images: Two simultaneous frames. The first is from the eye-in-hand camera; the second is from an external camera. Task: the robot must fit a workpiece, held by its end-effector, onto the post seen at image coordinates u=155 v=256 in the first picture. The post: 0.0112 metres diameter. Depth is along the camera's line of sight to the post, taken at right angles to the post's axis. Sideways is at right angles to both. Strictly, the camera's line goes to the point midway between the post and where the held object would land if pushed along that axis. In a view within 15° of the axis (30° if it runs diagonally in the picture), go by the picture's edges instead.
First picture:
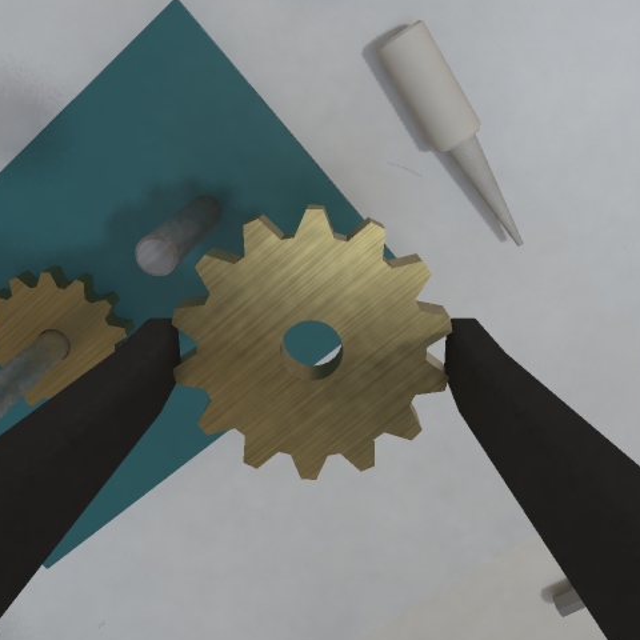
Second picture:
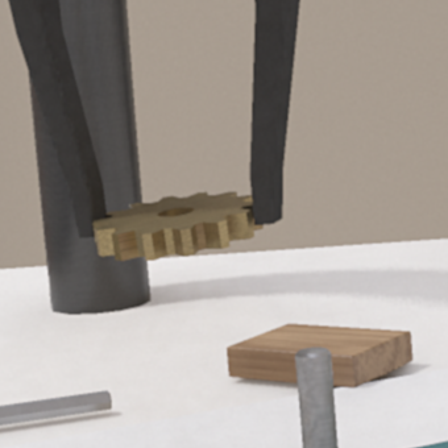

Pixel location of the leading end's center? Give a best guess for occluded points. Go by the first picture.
(312, 337)
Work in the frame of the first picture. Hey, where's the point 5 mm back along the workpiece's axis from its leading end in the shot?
(312, 345)
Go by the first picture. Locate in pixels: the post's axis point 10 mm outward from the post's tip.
(143, 267)
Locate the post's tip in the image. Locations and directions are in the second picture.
(312, 350)
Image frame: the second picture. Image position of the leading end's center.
(179, 237)
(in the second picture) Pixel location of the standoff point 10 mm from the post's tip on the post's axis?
(310, 319)
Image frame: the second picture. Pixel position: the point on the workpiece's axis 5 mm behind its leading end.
(177, 222)
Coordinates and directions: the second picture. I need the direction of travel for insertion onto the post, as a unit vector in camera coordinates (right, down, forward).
[0.09, 0.99, 0.11]
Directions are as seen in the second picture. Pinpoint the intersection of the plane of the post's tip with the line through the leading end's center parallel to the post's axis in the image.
(189, 347)
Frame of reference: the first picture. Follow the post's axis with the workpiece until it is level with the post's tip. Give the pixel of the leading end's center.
(321, 283)
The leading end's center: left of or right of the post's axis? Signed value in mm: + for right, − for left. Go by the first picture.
40
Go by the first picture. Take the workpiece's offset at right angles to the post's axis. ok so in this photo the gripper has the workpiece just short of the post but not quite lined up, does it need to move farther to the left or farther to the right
farther to the left
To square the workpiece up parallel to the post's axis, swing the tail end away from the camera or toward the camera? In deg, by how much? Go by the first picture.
away, 6 degrees
